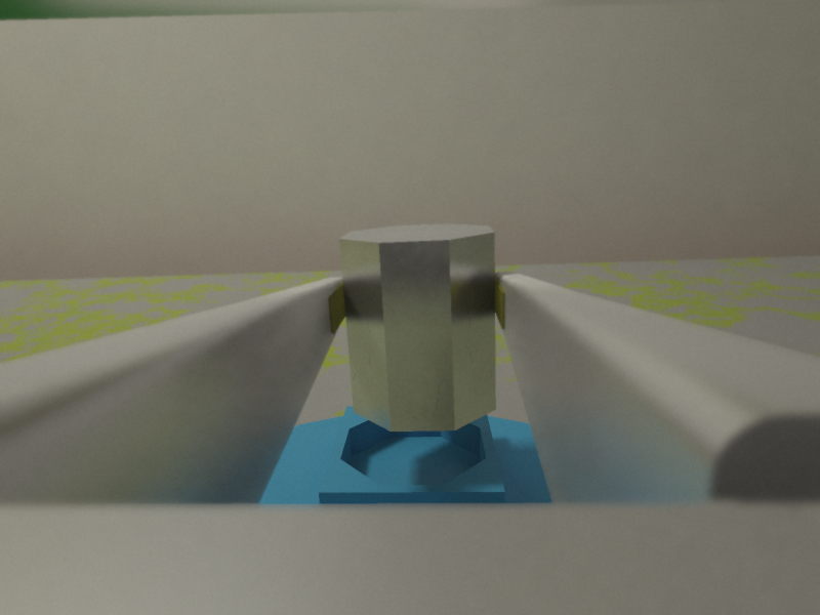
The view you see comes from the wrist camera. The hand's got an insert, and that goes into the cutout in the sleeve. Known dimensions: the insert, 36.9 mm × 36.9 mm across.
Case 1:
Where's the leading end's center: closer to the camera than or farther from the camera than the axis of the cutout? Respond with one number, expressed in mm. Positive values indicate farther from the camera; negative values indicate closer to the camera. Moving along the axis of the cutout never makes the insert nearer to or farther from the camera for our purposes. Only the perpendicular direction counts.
-1.2
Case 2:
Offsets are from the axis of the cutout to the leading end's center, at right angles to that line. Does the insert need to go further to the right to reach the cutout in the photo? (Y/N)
N
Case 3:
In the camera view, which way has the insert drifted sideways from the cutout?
To the right
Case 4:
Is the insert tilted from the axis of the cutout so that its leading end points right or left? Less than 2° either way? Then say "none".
none
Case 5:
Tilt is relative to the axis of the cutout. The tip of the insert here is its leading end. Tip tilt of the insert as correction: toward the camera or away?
As correction, the tip should be tilted 2° away from the camera.
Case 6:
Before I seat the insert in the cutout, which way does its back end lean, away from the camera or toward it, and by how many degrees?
Away from the camera, by 2 degrees.
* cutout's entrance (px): x=413, y=442
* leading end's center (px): x=424, y=398
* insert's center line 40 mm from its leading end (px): x=418, y=253
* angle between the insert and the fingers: 90°
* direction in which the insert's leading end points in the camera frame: [0.05, 0.97, 0.25]
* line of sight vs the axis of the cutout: 59°
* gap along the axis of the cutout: 14.3 mm
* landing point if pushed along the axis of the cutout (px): x=425, y=444
